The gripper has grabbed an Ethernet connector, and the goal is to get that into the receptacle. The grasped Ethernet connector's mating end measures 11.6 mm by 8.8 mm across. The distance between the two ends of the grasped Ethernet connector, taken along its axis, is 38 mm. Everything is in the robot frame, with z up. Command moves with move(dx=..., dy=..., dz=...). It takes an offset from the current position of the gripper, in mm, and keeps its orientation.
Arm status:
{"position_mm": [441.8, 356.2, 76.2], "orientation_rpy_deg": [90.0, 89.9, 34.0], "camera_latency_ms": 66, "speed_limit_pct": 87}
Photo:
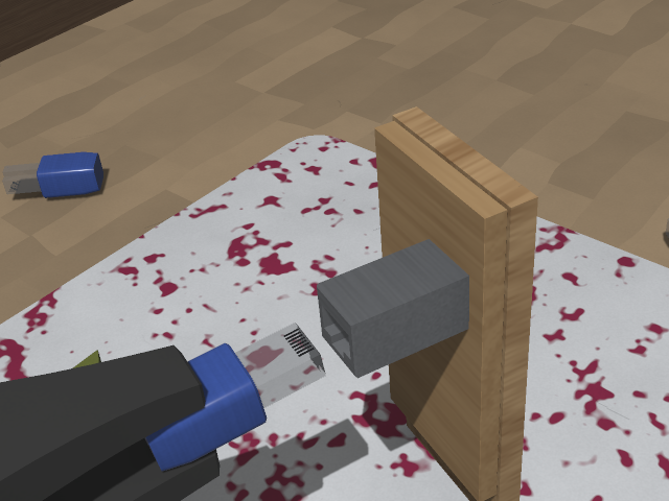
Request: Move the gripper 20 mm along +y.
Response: move(dx=0.0, dy=20.0, dz=0.0)
